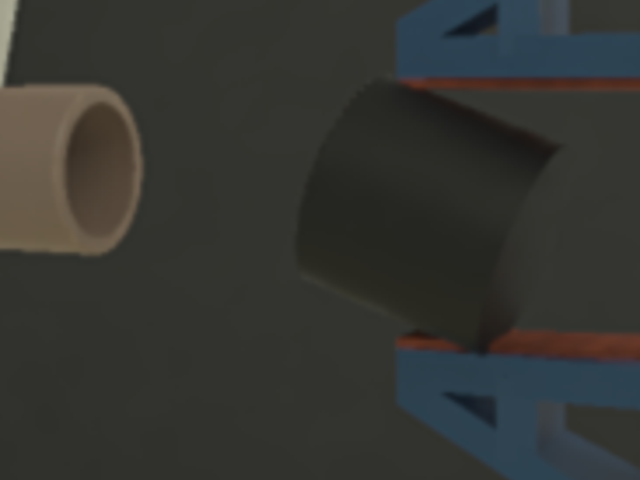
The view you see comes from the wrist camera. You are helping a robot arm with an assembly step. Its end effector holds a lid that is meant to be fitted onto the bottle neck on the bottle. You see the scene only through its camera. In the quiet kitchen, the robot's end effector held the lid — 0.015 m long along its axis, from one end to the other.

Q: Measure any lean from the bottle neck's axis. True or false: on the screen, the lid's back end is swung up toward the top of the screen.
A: False
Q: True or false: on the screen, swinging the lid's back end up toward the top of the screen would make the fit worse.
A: False
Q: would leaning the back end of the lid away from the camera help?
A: no
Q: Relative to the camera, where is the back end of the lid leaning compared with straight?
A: Away from the camera
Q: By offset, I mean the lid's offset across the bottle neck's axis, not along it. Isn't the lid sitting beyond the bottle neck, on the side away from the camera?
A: Yes
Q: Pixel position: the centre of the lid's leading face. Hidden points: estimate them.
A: [347, 177]
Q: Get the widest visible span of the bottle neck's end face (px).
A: 167
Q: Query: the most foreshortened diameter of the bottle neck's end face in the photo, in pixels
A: 86
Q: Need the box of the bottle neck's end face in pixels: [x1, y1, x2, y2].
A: [56, 87, 142, 253]
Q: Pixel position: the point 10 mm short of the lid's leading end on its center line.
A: [467, 227]
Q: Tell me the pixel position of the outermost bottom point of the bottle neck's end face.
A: [99, 253]
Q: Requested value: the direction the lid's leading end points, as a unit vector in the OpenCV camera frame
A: [-0.87, -0.35, 0.35]
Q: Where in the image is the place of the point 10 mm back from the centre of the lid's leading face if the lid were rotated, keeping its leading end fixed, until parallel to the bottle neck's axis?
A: [474, 180]
